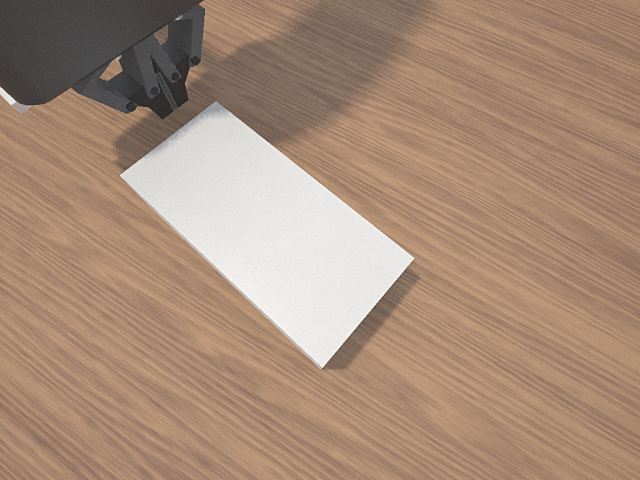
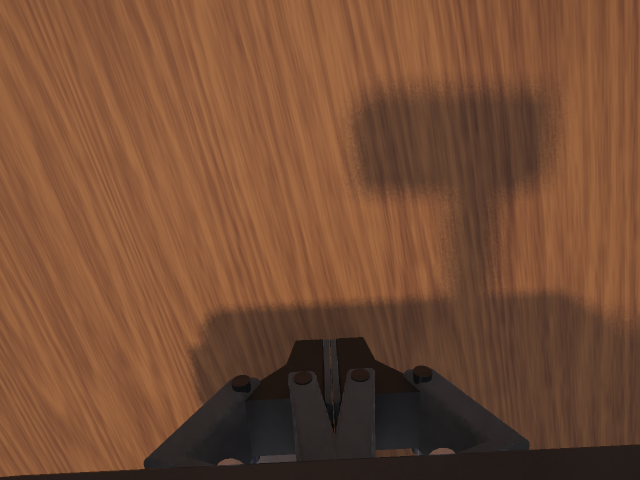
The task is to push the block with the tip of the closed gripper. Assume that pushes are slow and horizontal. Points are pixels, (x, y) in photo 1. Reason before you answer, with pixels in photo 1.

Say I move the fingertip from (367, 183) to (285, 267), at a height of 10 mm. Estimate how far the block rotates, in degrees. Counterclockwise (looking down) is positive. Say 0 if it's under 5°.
Center of mass: (266, 229)
Looking along the push, its line passes 19 mm left of the center of mass.
Pushing on the left turns it clockwise.
Answer: -41
